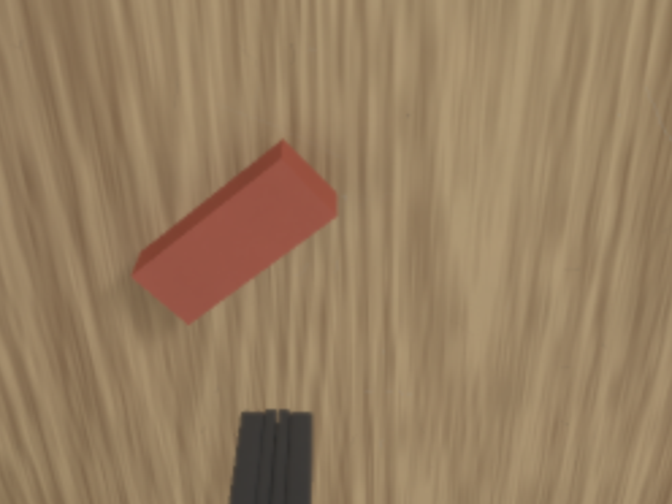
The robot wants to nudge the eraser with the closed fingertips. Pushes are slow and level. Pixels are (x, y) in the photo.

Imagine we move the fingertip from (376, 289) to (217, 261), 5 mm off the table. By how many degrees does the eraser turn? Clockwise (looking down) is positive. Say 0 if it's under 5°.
27

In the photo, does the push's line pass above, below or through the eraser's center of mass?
Below it
